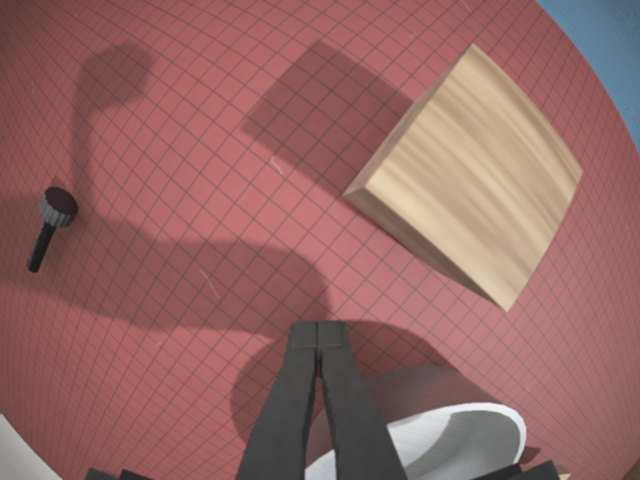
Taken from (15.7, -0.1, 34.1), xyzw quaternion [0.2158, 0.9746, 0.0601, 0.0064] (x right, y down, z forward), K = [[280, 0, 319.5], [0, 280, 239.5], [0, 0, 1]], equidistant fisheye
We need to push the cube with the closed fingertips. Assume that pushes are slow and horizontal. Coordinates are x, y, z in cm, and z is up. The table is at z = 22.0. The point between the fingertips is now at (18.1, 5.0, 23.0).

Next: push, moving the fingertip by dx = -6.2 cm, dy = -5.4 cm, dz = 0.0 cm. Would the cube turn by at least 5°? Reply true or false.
true
